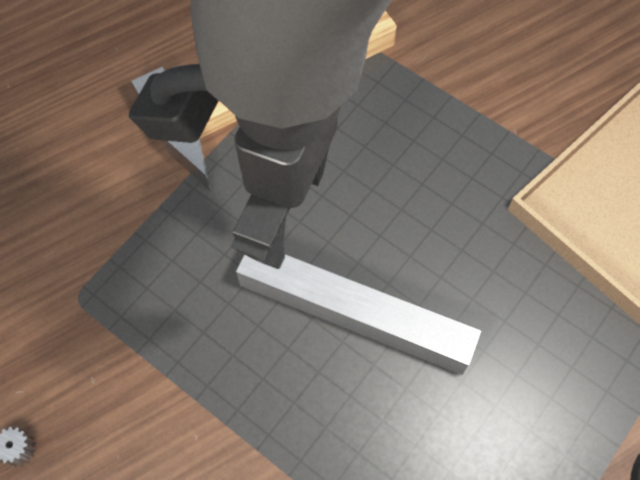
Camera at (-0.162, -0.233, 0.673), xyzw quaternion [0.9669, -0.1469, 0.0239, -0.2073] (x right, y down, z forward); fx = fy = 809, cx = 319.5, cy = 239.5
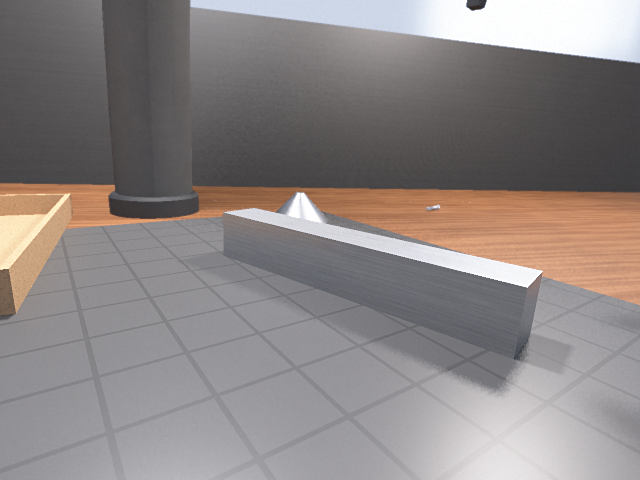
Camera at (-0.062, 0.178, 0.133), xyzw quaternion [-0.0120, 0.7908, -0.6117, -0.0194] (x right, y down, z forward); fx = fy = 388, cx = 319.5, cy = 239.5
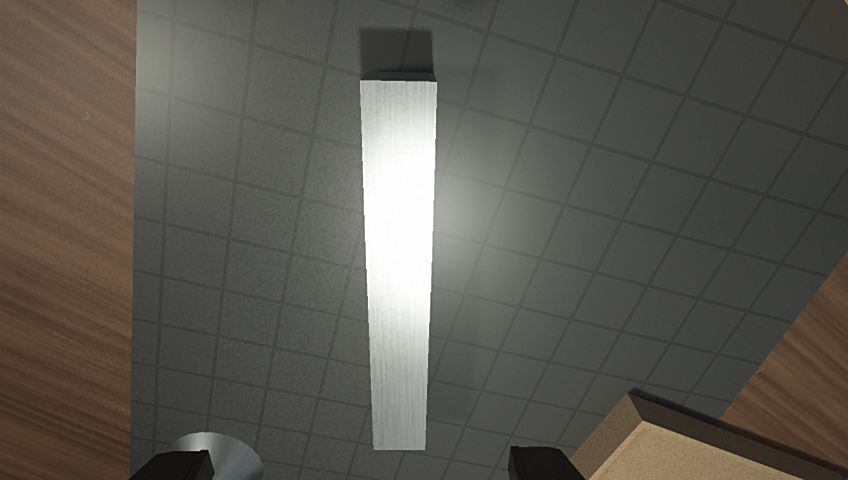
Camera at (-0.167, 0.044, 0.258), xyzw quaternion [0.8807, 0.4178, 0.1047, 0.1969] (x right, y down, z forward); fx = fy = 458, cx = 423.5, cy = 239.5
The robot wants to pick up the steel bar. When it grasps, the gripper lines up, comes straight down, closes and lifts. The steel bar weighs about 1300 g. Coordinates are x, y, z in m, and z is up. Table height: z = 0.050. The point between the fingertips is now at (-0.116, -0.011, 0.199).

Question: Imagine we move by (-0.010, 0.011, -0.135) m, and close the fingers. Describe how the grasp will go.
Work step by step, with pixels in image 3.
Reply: Open fingertips: (334, 168) and (459, 168)
Their height above the table: 0.013 m
Way in: clear.
The fingers overlap it by 0.018 m from their tips.
Width at the pads: 0.028 m
Once gripped, the pads press on it head-on.
Weight: about 1300 g
Center of mass: (399, 284), 0.058 m horizontally from the middle of where it's gripped
That's more twist than the pads can resist.
Answer: It swings in the fingers, since they grip too far from its center of mass.

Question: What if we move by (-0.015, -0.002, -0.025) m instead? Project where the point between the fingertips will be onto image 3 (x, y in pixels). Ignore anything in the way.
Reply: (323, 331)

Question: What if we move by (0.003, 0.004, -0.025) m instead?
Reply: (392, 364)

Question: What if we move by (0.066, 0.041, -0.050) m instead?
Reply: (620, 373)
